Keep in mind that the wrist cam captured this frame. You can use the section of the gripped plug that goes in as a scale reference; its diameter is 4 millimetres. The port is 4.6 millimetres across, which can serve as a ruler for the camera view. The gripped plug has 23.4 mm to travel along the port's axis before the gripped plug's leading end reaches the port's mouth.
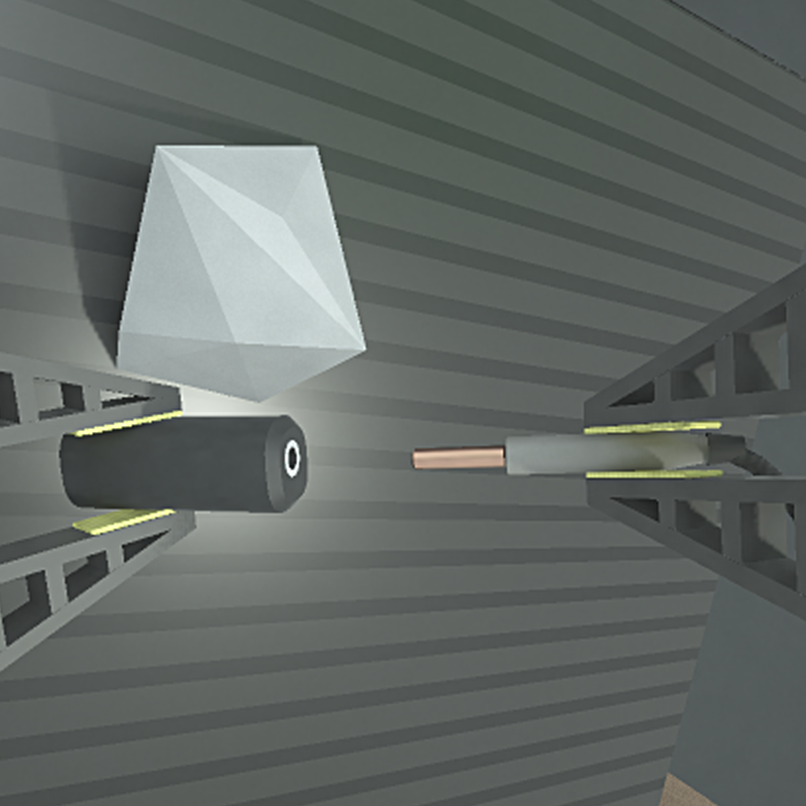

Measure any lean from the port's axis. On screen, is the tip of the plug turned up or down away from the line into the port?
down
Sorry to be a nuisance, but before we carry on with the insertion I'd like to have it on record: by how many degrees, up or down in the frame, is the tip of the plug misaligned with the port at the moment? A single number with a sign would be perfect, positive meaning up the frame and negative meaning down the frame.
-2°
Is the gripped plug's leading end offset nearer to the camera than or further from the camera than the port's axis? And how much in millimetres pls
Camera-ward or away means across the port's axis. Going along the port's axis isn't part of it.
further, 3.1 mm
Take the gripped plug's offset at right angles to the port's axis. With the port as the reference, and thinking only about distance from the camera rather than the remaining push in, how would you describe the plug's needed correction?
Closer to the camera
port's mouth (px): (292, 458)
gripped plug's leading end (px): (413, 459)
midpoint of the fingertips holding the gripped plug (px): (602, 452)
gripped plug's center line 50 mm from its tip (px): (692, 449)
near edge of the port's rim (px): (287, 458)
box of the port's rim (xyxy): [287, 446, 296, 470]
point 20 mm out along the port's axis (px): (391, 458)
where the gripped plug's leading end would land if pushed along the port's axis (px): (298, 458)
